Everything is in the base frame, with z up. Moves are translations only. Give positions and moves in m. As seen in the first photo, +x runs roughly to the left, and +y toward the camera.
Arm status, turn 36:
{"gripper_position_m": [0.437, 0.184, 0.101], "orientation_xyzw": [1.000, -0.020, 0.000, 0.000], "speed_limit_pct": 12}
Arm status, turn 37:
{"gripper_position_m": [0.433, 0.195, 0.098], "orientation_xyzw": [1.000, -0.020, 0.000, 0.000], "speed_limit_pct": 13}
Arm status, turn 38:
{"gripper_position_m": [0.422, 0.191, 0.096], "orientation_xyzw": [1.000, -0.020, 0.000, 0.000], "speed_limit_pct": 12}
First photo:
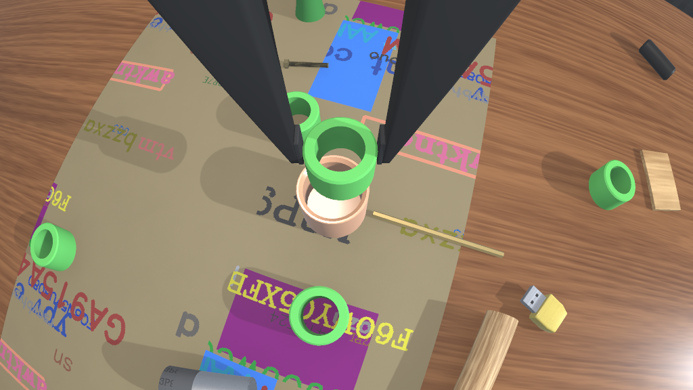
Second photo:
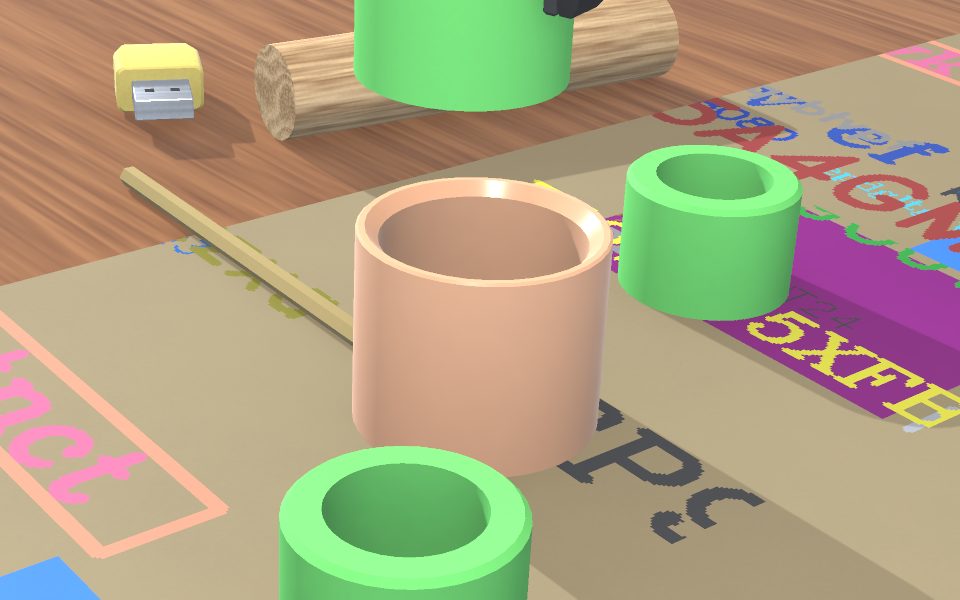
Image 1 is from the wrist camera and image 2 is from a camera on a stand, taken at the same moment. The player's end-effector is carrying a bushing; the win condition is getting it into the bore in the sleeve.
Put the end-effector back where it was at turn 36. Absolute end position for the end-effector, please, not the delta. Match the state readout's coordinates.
[0.437, 0.184, 0.101]

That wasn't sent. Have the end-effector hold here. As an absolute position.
[0.422, 0.191, 0.096]

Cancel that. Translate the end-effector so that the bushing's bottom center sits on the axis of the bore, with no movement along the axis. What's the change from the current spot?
[0.005, 0.001, 0.000]
